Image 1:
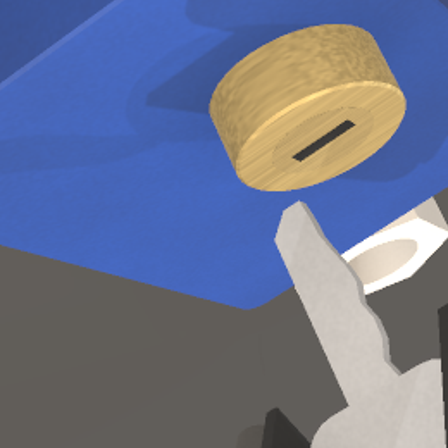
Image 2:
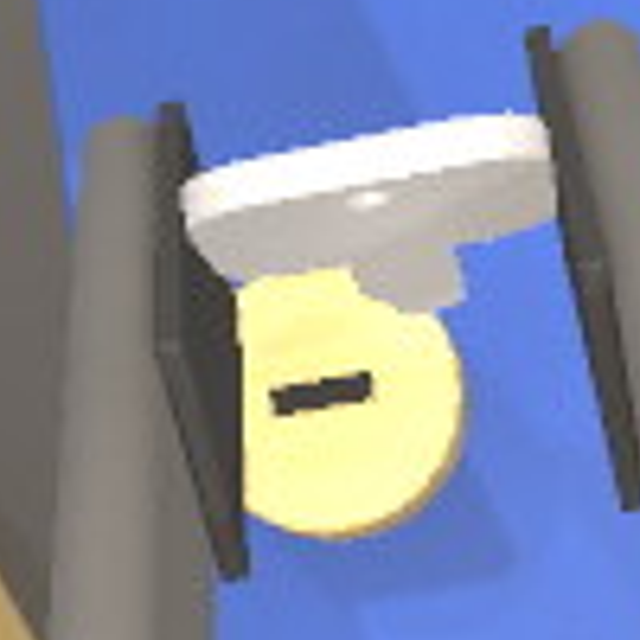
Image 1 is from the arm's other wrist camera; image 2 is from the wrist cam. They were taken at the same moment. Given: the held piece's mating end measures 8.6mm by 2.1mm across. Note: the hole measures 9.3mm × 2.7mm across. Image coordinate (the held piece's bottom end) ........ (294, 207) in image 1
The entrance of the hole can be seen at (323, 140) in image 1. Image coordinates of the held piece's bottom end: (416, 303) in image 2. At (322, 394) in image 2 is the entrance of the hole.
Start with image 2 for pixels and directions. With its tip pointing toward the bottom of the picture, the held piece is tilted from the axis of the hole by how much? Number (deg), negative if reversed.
1
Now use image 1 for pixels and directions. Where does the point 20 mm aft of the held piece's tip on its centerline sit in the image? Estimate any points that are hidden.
(353, 334)
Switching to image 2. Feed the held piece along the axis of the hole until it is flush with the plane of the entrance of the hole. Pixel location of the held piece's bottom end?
(419, 308)
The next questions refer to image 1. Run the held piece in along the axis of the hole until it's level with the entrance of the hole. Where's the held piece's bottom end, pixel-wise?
(286, 189)
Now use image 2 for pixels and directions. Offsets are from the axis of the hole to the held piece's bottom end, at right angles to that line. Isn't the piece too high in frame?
Yes
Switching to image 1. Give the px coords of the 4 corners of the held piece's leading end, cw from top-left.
(283, 210), (298, 200), (305, 203), (290, 213)
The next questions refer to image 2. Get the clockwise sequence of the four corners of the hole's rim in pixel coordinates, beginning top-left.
(268, 388), (371, 369), (376, 399), (273, 418)
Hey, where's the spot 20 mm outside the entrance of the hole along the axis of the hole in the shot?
(293, 365)
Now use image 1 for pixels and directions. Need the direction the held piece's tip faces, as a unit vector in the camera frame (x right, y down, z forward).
[-0.42, -0.83, 0.36]
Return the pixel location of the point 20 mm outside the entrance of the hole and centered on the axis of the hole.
(385, 268)
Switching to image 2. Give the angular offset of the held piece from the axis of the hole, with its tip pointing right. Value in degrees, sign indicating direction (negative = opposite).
0
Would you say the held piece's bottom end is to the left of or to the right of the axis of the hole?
right
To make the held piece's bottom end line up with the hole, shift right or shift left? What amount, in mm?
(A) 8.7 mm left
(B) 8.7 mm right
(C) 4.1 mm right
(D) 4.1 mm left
A
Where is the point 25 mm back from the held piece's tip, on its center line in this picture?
(393, 247)
